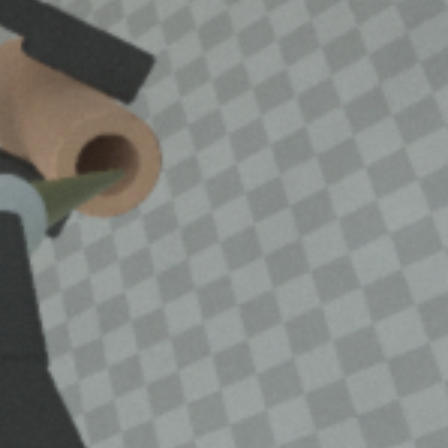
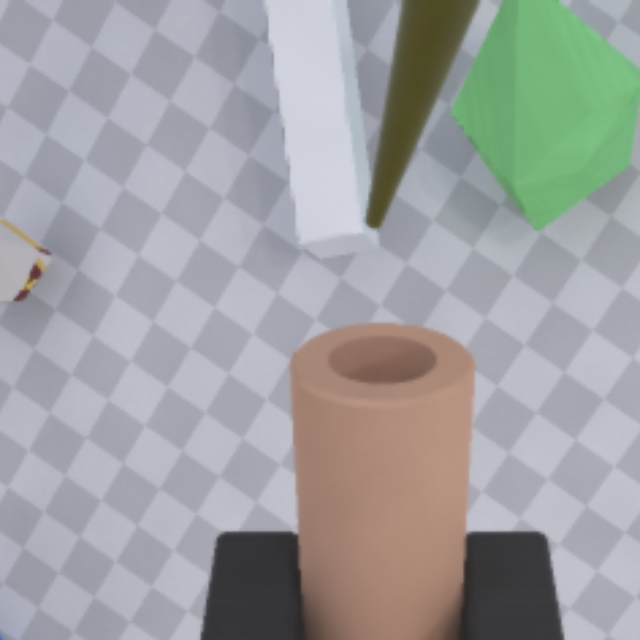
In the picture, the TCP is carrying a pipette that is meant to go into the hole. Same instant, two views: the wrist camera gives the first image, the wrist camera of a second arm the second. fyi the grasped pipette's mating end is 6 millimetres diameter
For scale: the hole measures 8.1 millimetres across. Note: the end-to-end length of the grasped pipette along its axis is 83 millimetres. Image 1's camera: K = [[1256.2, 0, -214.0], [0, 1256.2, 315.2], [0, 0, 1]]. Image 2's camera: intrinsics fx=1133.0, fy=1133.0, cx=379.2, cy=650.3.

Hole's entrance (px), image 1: (107,165)
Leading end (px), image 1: (120,173)
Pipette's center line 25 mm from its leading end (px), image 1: (32,208)
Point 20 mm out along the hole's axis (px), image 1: (148,201)
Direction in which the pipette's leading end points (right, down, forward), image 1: [0.57, -0.23, 0.79]
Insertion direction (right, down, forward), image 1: [0.02, -0.32, 0.95]
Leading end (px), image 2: (373,221)
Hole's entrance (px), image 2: (382,359)
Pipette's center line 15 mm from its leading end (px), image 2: (428,38)
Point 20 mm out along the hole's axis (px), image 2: (382,59)
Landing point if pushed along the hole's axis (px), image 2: (374,367)
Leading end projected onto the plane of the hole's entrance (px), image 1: (100,156)

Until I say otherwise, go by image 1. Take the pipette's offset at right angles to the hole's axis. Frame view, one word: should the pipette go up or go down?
down

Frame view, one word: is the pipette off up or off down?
up

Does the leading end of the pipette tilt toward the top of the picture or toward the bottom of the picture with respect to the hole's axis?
Down

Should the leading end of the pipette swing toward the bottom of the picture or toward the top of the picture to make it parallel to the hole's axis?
Up

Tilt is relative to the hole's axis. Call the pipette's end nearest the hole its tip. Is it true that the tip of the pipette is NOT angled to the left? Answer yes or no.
yes

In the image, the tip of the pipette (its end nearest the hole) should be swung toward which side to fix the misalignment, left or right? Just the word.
left

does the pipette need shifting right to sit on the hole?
yes

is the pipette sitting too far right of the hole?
no
